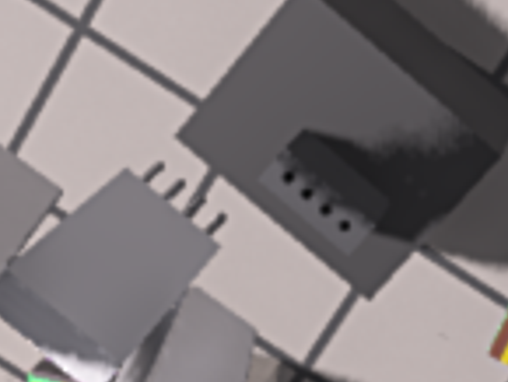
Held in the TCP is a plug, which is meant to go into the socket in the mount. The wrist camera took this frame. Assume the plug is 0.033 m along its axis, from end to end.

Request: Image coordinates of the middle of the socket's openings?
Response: [316, 202]
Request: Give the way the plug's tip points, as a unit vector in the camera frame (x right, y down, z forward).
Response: [0.10, -0.26, 0.96]
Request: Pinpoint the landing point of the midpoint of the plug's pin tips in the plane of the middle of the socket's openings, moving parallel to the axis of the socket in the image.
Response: [227, 159]
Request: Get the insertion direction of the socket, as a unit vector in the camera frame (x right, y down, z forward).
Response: [0.12, -0.25, 0.96]
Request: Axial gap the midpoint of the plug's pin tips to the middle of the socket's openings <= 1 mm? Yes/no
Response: no
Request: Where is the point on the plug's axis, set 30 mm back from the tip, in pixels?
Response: [64, 318]
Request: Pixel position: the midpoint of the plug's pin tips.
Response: [191, 191]
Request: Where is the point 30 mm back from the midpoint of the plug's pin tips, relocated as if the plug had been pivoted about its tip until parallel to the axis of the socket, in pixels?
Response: [56, 312]
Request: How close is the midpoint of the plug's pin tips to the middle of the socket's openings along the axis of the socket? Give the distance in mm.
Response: 10.8 mm
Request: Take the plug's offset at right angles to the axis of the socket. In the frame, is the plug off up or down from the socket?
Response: up
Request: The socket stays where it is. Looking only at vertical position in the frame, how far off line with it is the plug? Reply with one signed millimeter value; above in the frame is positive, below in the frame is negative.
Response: +4.3 mm
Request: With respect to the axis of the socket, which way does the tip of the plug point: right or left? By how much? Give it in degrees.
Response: left, 1°
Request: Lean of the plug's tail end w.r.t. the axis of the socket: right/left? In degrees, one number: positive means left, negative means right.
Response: -1
